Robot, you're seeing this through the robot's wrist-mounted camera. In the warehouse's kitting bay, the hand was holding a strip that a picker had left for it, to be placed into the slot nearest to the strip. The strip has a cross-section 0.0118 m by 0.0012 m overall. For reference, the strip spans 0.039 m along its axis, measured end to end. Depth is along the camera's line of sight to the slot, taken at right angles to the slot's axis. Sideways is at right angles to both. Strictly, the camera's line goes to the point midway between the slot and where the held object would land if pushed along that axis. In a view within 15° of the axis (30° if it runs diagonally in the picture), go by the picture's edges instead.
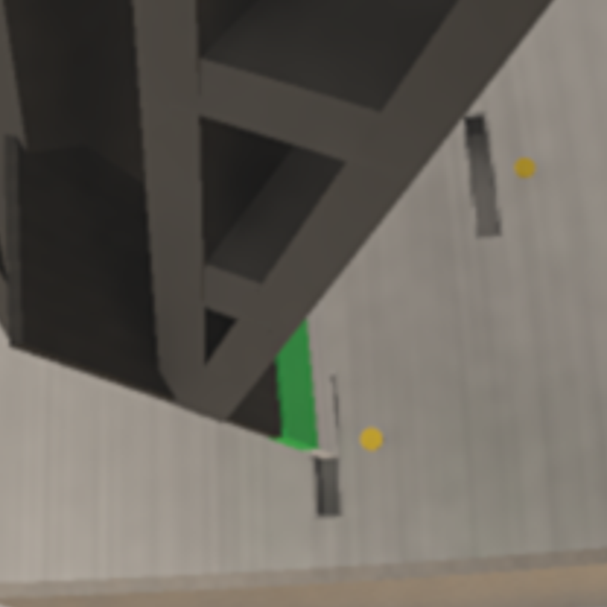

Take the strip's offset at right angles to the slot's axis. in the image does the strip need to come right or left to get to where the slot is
left

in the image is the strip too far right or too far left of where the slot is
too far right

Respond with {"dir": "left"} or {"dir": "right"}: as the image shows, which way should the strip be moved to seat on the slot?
{"dir": "left"}

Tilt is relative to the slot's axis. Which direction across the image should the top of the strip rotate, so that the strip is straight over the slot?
Right

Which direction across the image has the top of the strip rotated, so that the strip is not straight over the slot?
Left

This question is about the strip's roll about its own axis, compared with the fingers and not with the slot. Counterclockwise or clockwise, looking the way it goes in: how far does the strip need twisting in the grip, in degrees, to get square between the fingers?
clockwise, 28 degrees

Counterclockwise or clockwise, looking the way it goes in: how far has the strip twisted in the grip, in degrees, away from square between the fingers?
counterclockwise, 28 degrees

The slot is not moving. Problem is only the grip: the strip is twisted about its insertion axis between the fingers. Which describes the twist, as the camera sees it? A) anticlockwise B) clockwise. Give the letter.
A
